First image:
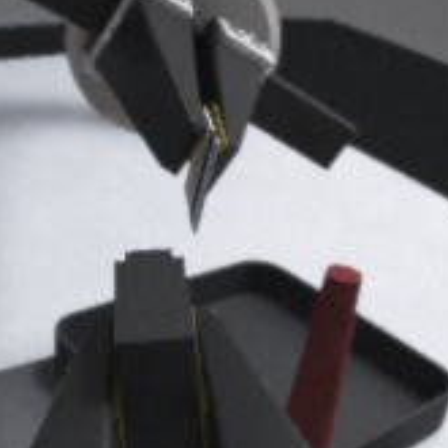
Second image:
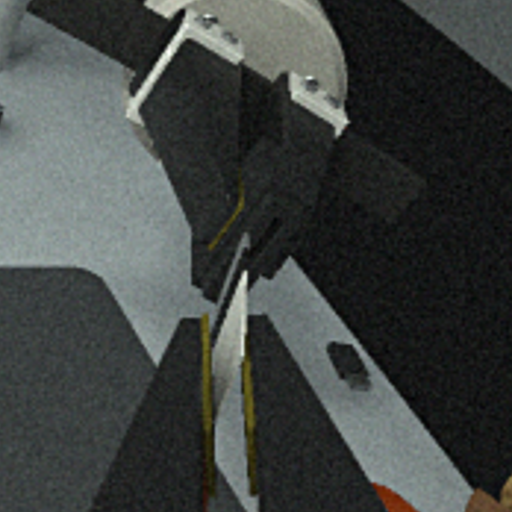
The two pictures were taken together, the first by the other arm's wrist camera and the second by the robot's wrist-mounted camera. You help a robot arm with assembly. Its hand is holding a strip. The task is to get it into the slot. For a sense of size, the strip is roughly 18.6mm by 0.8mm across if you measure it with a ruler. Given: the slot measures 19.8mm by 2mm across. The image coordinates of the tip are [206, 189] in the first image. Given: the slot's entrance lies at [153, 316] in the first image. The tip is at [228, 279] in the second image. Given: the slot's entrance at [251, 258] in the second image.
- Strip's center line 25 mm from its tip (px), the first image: [195, 152]
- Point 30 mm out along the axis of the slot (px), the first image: [146, 230]
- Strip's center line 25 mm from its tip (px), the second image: [223, 387]
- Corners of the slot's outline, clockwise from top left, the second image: [276, 217], [285, 222], [228, 297], [219, 292]
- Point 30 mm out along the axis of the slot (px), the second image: [260, 348]
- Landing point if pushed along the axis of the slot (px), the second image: [224, 197]
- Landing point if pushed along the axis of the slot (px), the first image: [223, 268]
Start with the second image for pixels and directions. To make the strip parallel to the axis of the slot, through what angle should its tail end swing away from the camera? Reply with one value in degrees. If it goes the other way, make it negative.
-5.1
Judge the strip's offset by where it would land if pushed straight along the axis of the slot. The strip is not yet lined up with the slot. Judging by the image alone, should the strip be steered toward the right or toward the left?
Toward the right
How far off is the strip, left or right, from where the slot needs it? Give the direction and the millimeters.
4 mm left
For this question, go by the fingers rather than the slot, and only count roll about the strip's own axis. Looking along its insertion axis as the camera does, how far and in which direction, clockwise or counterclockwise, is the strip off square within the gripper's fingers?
It's 18.6° clockwise off square in the fingers.
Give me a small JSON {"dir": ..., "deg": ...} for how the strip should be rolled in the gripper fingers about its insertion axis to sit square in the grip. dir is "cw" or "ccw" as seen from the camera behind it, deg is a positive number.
{"dir": "ccw", "deg": 18.6}
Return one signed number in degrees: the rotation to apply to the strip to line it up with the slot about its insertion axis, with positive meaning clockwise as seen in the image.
16.3
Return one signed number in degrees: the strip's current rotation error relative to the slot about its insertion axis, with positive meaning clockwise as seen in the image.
-16.3
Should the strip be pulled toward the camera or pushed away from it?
pushed
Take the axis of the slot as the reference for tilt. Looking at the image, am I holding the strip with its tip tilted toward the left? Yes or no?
No
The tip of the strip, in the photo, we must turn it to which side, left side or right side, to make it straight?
left
